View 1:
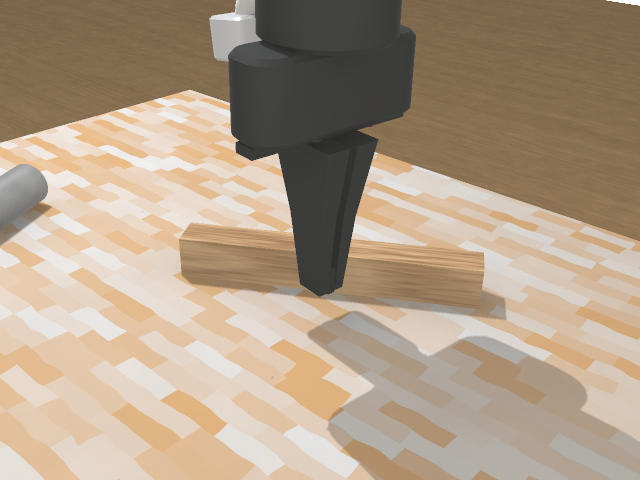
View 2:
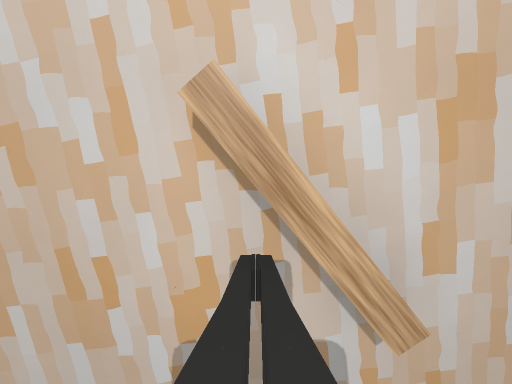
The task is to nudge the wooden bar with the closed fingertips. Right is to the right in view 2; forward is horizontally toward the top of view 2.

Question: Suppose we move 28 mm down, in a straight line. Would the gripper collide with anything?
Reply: Yes

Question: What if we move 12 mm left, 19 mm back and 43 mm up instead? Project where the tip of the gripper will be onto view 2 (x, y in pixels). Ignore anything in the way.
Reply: [223, 377]
